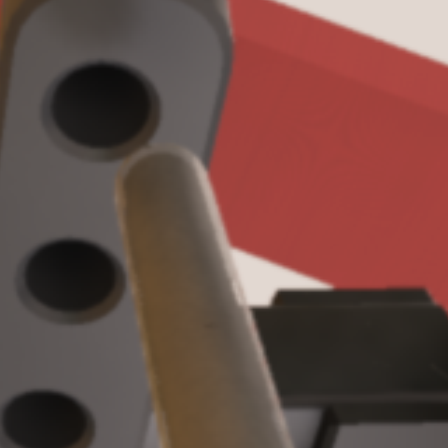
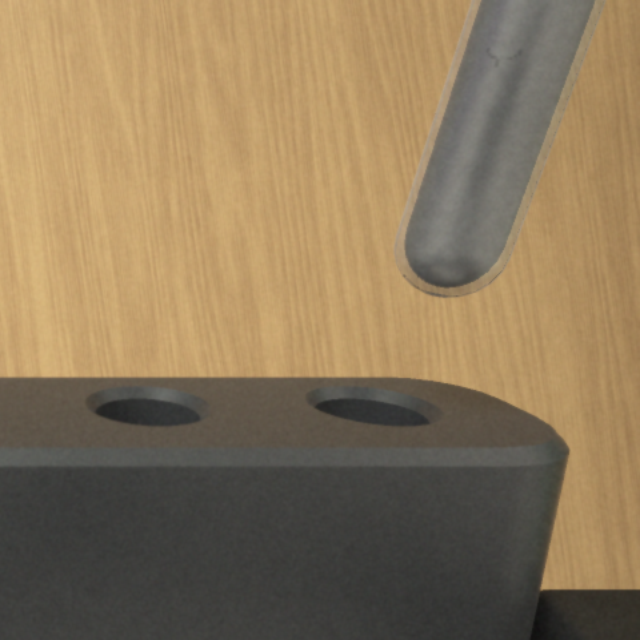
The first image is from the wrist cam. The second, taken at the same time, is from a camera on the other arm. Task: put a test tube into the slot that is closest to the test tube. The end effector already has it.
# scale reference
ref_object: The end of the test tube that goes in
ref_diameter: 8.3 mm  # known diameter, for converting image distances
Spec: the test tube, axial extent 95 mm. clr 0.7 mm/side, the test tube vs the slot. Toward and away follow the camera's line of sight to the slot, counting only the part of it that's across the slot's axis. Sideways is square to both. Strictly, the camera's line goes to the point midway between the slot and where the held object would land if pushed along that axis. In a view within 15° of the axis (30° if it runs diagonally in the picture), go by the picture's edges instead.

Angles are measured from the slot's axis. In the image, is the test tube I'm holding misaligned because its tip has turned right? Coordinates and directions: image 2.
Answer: No

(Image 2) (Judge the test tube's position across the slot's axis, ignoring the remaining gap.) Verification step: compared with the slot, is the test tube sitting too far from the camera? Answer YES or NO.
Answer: NO

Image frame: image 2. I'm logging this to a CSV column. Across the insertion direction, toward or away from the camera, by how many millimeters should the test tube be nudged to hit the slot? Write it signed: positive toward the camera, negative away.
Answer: -3.5

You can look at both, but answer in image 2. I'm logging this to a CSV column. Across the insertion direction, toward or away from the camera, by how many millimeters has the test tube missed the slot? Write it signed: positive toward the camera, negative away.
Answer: 3.5

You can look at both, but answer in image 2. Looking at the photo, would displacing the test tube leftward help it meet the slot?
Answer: Yes

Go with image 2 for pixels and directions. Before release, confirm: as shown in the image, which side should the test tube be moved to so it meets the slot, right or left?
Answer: Left
